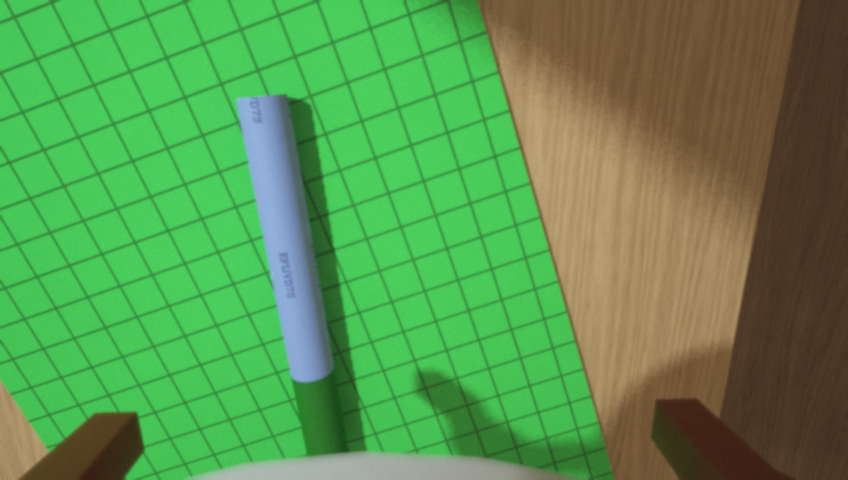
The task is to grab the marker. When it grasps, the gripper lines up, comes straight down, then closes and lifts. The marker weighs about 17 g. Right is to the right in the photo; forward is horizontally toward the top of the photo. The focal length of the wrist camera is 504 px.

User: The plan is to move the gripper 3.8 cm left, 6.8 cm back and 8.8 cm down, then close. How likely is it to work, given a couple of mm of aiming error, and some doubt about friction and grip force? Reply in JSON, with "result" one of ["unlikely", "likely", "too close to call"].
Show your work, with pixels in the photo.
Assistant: Open fingertips: (184, 436) and (437, 430)
Their height above the table: 0.5 cm
Way in: clear.
The fingers overlap it by 1.1 cm from their tips.
Width at the pads: 1.5 cm
Once gripped, the pads press on it head-on.
Weight: about 17 g
Center of mass: (299, 297), 6.0 cm horizontally from the middle of where it's gripped
The pads can hold that.
Answer: {"result": "likely"}

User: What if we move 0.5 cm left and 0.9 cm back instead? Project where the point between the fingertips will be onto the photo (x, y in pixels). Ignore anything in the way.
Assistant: (374, 465)

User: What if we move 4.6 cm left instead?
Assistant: (162, 429)

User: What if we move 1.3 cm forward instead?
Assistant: (398, 368)
